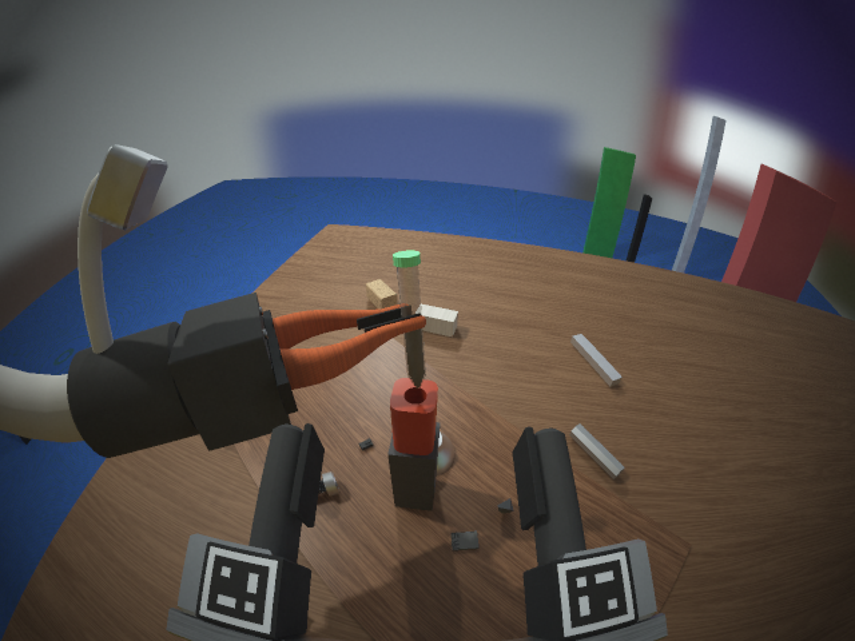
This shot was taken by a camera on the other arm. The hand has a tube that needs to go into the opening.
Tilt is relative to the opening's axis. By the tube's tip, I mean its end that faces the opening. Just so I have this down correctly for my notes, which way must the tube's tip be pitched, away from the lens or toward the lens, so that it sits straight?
Away

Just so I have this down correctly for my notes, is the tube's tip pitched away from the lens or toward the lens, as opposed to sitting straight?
Toward

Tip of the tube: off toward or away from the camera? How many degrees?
Toward, 11°

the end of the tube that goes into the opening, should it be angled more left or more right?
left

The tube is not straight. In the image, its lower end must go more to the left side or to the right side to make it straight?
left

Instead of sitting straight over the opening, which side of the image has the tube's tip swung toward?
Right

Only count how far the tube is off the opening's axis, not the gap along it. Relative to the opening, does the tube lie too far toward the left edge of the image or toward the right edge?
It lies too far toward the right edge.
